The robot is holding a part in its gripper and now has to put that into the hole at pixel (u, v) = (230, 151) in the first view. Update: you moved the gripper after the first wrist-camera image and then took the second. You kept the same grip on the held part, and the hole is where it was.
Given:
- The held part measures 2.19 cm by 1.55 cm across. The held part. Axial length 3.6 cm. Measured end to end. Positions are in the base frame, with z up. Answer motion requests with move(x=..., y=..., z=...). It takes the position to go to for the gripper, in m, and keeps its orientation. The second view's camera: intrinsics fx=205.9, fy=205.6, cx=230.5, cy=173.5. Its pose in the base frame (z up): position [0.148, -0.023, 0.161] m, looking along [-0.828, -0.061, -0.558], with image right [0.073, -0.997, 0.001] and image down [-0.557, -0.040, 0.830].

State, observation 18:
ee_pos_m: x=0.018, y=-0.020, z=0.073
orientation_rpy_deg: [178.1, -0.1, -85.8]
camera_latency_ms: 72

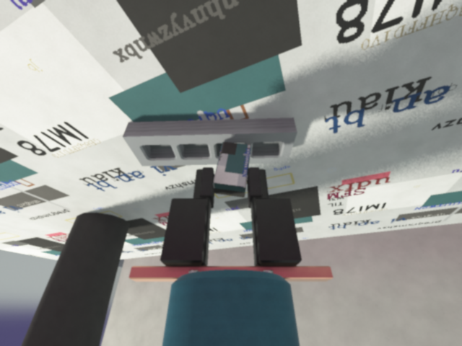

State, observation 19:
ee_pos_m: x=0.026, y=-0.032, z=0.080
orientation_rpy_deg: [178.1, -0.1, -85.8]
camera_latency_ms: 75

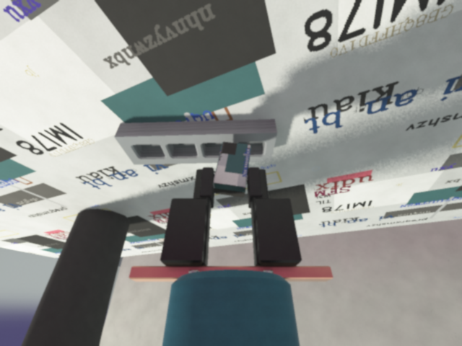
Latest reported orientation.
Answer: [178.1, -0.1, -85.8]

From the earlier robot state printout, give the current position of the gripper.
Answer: x=0.026, y=-0.032, z=0.080

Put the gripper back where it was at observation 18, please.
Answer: move(x=0.018, y=-0.020, z=0.073)

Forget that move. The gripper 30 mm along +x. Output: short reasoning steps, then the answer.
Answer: Now at x=0.026, y=-0.032, z=0.080
Move by x=0.030, y=0.000, z=0.000
x: 0.026 + 0.030 = 0.056
y: -0.032 + 0.000 = -0.032
z: 0.080 + 0.000 = 0.080
=> move(x=0.056, y=-0.032, z=0.080)
